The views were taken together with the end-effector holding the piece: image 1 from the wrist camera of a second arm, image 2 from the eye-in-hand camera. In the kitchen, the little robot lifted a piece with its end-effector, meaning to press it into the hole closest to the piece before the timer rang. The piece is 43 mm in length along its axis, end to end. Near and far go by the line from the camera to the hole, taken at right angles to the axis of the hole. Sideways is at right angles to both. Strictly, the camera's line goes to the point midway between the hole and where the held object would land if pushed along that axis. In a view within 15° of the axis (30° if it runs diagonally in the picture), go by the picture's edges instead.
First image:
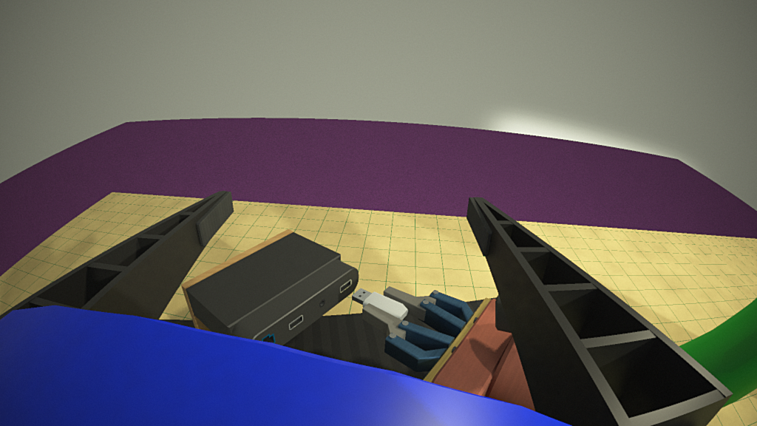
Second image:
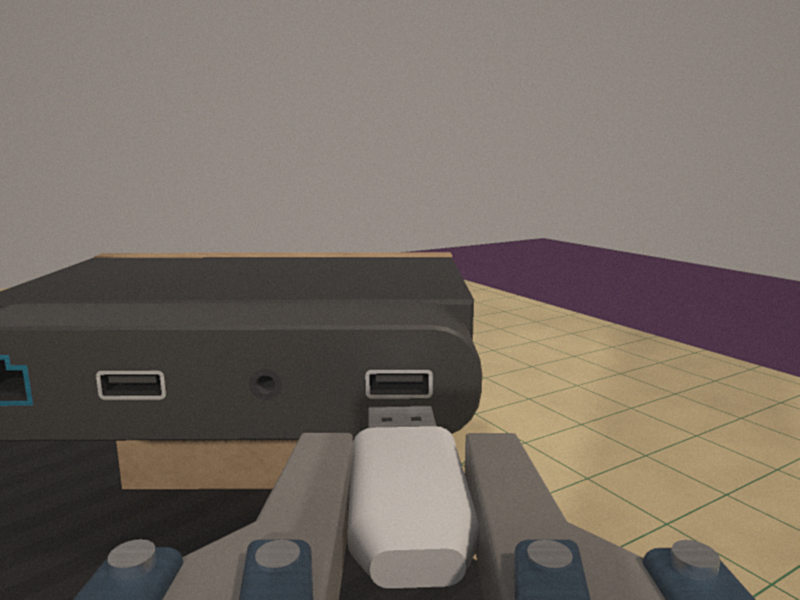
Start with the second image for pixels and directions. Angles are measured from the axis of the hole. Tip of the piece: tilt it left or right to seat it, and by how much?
Right by 2°

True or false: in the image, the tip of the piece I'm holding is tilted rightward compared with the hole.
False

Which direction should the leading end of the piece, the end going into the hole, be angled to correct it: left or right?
right

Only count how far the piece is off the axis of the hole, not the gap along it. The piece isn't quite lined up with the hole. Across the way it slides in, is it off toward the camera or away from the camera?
away

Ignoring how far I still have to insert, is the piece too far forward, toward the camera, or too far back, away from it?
It's too far back.
